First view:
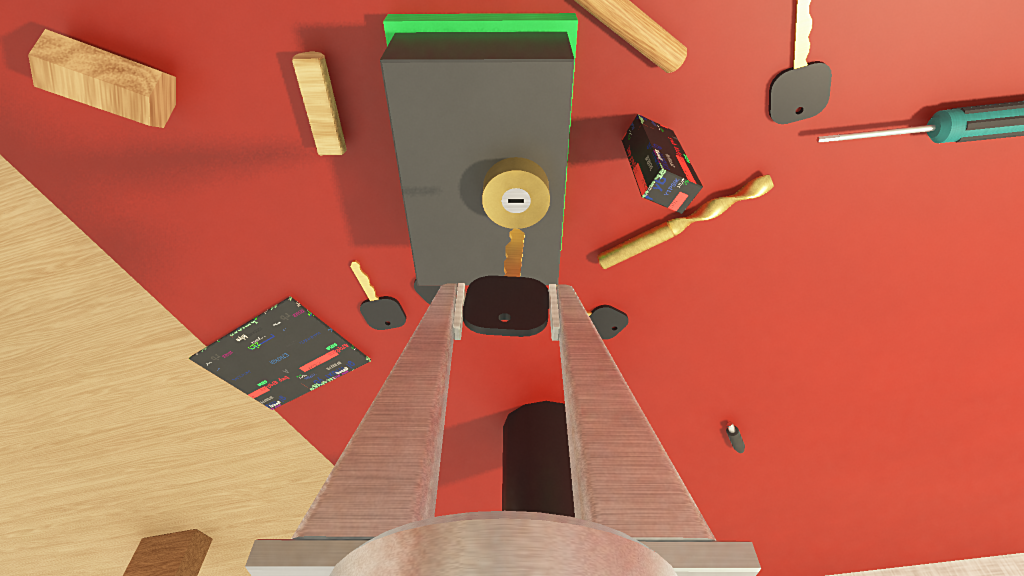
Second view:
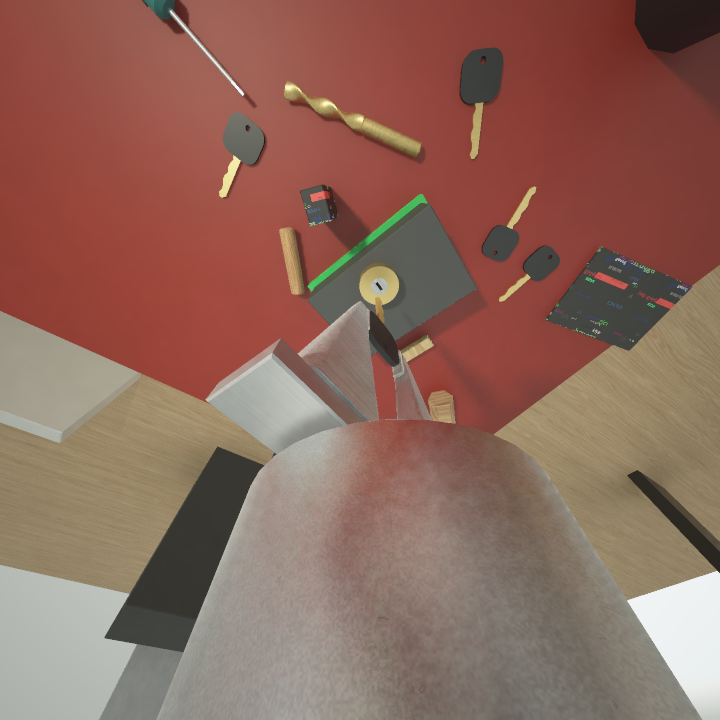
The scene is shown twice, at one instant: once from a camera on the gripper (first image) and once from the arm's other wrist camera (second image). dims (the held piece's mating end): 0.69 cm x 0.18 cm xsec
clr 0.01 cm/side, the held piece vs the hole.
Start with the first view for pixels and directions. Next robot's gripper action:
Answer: Swing the held piece's tail end 4° right and 4° away from the camera, pivoting on its leading end. Move the held piece 2.0 mm away from the camera. Then slide it straight in.
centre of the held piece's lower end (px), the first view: (516, 230)
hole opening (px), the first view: (516, 200)
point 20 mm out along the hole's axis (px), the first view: (516, 226)
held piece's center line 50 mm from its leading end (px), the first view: (506, 309)
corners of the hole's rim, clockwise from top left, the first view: (508, 198), (524, 198), (524, 202), (508, 202)
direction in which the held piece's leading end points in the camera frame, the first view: [0.07, -0.61, 0.79]
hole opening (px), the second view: (379, 286)
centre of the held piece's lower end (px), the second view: (378, 299)
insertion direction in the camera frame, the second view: [0.01, -0.49, 0.87]
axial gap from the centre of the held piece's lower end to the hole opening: 25.7 mm
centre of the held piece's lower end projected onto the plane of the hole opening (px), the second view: (377, 288)
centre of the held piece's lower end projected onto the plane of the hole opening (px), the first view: (515, 197)
